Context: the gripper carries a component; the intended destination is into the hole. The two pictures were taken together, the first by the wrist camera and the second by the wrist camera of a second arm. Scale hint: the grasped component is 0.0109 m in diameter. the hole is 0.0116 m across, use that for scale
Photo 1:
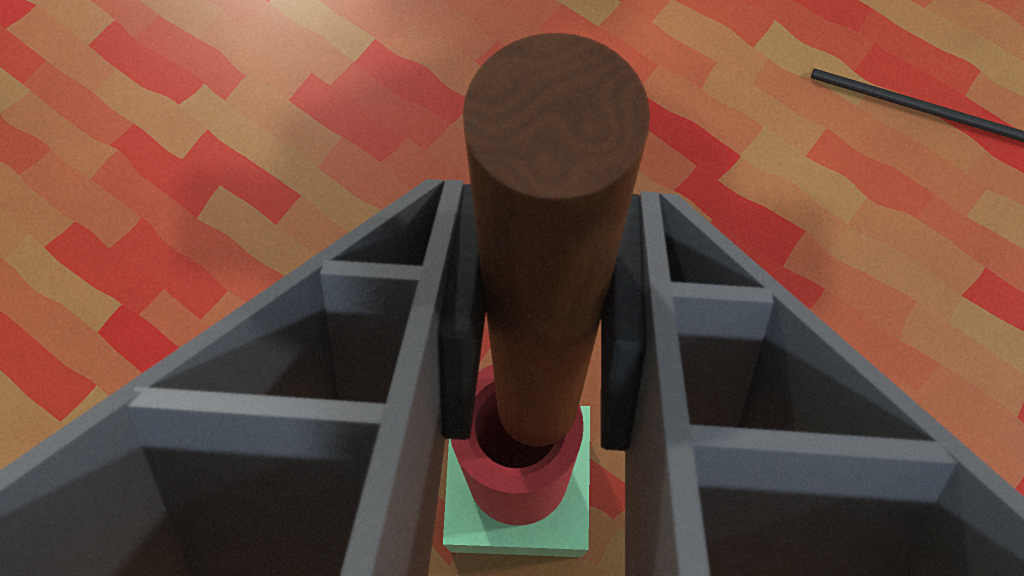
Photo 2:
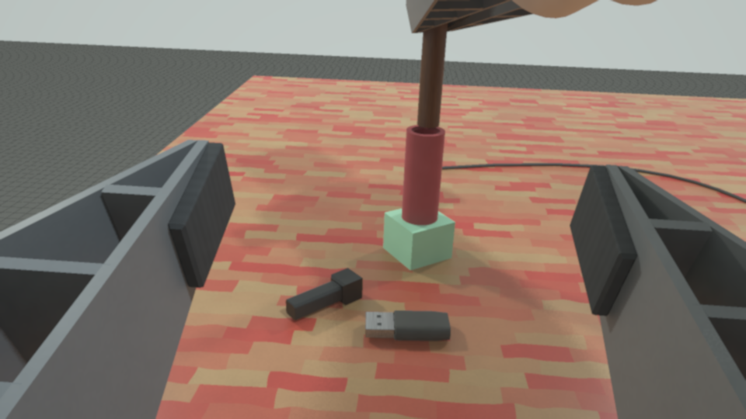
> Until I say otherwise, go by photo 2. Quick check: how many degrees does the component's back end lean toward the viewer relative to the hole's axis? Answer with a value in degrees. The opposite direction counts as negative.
0
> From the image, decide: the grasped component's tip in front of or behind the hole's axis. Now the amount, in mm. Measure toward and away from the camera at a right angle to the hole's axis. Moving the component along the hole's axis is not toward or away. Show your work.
Tip at (428, 124), hole at (425, 130)
Gap along the axis ≈ 1.8 mm
Pushed straight in, it lands at (427, 128)
Its miss has a component of 2.2 px away from the viewer
Scale that way ≈ 0.62 px/mm
Offset = 2.2 / 0.62 = 3.5 mm
So: 3.5 mm behind
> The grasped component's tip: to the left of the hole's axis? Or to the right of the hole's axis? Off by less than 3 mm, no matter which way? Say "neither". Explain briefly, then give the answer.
Tip at (428, 124), hole at (425, 130)
Gap along the axis ≈ 1.8 mm
Pushed straight in, it lands at (427, 128)
Its miss has a component of 1.9 px to the right
Scale that way ≈ 2.08 px/mm
Offset = 1.9 / 2.08 = 0.9 mm
So: neither
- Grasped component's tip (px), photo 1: (537, 407)
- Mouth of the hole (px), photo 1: (516, 425)
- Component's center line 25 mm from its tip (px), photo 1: (540, 360)
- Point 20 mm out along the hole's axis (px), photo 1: (515, 392)
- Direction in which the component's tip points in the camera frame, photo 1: [0.01, 0.33, 0.95]
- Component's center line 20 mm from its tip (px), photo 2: (431, 83)
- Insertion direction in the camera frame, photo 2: [-0.04, 0.90, 0.43]
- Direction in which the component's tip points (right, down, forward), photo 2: [-0.04, 0.90, 0.43]
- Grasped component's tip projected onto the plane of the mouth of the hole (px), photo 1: (537, 409)
